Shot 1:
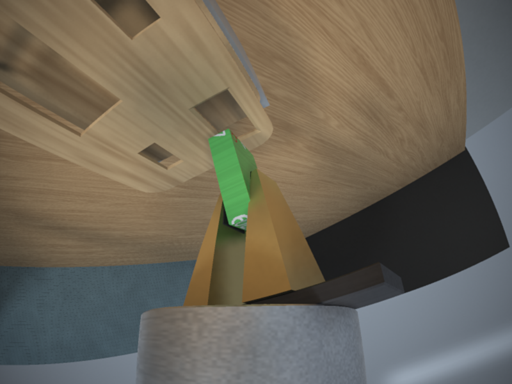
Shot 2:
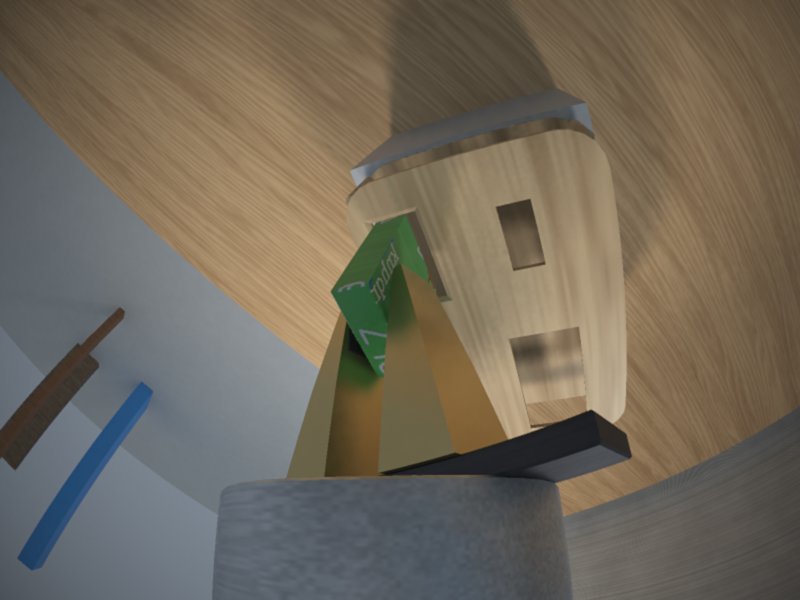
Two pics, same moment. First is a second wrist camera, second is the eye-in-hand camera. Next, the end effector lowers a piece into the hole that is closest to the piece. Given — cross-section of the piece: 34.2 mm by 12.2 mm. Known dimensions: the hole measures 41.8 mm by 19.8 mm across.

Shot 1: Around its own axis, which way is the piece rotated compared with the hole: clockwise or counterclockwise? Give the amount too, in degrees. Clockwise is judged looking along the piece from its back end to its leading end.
0°
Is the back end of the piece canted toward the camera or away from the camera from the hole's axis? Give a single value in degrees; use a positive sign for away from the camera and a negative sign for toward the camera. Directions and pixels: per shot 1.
0
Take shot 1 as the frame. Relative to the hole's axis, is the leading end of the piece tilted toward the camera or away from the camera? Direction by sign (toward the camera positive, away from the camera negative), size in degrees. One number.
0
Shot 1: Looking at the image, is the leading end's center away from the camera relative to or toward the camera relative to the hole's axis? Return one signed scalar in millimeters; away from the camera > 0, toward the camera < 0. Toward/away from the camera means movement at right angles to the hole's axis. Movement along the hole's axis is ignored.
9
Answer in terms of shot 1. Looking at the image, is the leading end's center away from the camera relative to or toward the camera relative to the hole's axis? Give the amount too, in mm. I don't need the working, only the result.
Away, 9 mm
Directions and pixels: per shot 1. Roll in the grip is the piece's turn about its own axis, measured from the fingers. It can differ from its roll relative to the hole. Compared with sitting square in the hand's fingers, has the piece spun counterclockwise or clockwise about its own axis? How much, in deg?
Clockwise, 20°
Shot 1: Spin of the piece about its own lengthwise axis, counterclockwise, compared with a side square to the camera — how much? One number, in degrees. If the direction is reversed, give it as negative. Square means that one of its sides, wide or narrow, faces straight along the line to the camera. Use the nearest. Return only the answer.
17
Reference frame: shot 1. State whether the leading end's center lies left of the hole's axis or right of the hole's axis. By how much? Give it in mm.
Left, 2 mm
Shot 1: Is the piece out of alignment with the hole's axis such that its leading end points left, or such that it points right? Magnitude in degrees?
0°
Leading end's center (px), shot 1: [232, 147]
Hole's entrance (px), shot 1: [228, 121]
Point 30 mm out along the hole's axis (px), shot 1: [242, 166]
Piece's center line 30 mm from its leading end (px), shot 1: [246, 194]
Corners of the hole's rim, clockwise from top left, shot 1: [193, 109], [228, 90], [257, 131], [229, 144]
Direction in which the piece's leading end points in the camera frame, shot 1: [-0.28, -0.89, 0.37]
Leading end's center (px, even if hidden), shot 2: [407, 257]
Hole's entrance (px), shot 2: [409, 261]
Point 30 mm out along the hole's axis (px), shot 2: [393, 302]
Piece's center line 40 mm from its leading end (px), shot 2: [380, 321]
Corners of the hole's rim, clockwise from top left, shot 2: [369, 224], [414, 212], [447, 297], [406, 305]
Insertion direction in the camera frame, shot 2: [0.22, -0.57, 0.79]
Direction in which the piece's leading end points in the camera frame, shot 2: [0.22, -0.57, 0.79]
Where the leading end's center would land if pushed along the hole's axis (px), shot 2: [413, 243]
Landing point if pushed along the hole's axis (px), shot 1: [227, 131]
